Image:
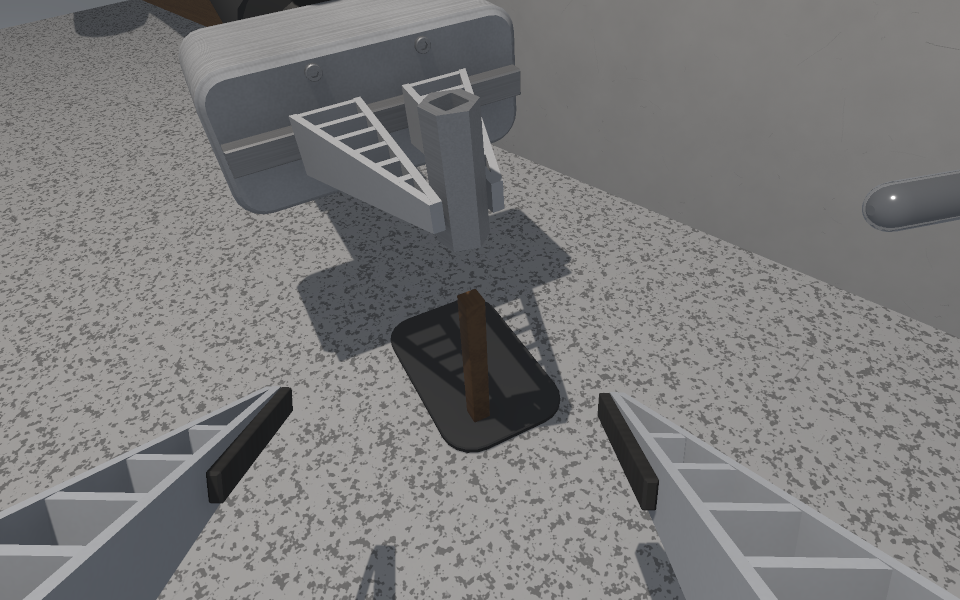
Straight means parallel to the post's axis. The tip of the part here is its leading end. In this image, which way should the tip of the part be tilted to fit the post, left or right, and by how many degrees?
Left, 2 degrees

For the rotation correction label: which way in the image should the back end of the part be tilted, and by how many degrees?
Right, 2°

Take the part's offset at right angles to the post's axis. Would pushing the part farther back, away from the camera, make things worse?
No

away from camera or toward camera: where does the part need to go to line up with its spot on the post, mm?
away from camera, 2 mm

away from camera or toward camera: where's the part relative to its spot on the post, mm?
toward camera, 2 mm

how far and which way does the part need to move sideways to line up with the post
1 mm right

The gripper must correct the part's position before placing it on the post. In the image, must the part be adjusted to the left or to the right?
To the right

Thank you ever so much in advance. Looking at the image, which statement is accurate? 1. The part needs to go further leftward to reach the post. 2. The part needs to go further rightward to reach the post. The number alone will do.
2

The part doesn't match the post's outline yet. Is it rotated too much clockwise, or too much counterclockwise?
It's rotated too much counterclockwise.

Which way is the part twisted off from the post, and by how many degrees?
Counterclockwise, 13°

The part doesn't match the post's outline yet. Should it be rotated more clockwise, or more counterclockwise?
It should be rotated more clockwise.
